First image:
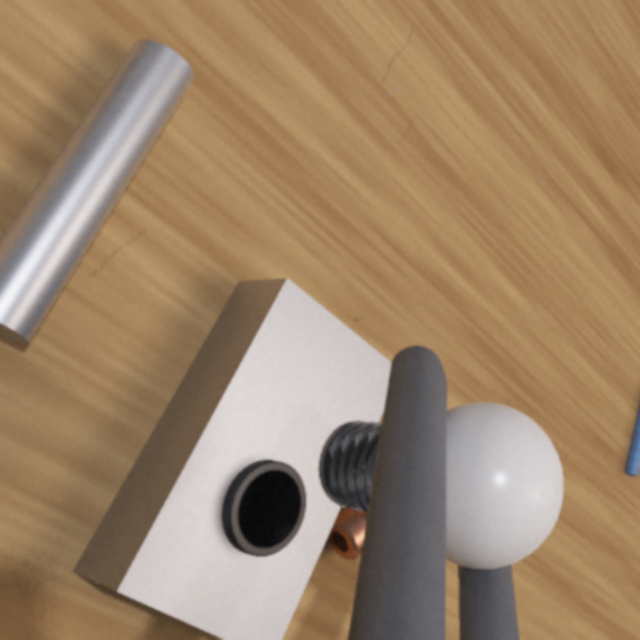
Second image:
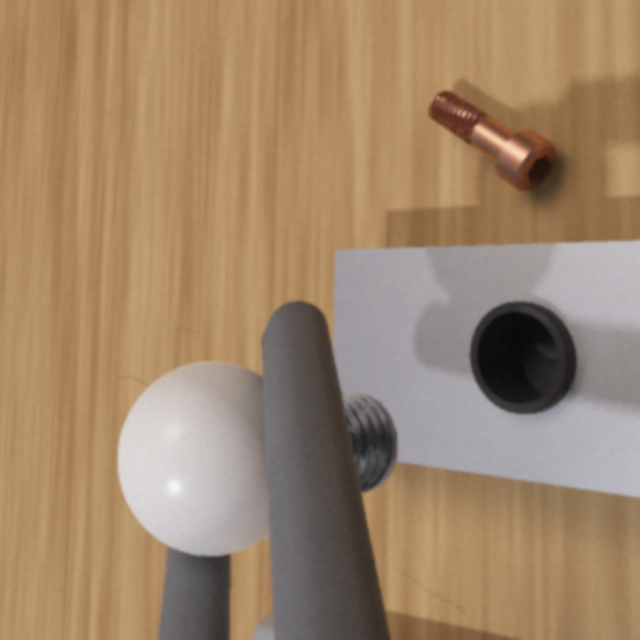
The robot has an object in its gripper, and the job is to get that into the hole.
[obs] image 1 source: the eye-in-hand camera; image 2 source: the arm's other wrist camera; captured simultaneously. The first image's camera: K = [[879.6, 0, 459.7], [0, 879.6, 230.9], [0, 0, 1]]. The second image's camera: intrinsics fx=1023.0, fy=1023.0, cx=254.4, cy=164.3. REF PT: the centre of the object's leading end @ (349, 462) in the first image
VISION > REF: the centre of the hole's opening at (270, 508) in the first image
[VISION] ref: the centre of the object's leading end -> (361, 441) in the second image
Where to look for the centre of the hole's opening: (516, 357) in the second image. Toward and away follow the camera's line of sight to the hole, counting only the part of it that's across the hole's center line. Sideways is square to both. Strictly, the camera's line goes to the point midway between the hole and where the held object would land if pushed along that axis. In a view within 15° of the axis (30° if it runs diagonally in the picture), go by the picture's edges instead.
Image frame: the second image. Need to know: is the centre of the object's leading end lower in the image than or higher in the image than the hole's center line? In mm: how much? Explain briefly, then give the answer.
Leading end at (361, 441), hole at (516, 357)
Gap along the axis ≈ 36.2 mm
Pushed straight in, it lands at (476, 428)
Its miss has a component of 67.8 px down in the image
Scale that way ≈ 5.3 px/mm
Offset = 67.8 / 5.3 = 12.8 mm
Final answer: lower, 12.8 mm

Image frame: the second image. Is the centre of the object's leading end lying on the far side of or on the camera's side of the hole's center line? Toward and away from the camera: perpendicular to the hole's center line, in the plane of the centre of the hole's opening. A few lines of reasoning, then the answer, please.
The second image: leading end at (361, 441), hole at (516, 357)
The first image: leading end at (349, 462), hole at (270, 508)
Let g be the gap along the axis, d the offset away from the second image's camera, and s the offset downward in the second image
s ≈ 12.8 mm
In the second image it looks 26.7 mm out along the axis: 0.5 g + 0.86 d - 0.05 s = 26.7
In the first image it looks -11.8 mm across the axis (down is positive): -1.0 d - 0.09 s = -11.8
Solving: g = 36.4 mm, d = 10.6 mm
Final answer: far side

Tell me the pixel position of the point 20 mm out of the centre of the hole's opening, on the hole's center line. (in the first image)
(325, 522)

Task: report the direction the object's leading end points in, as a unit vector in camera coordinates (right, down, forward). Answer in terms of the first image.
[-0.74, 0.07, 0.67]

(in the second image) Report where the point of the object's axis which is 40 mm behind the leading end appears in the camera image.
(185, 458)

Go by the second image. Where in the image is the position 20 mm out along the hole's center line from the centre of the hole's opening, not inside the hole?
(458, 358)

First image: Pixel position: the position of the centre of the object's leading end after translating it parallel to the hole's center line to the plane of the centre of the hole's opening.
(245, 445)
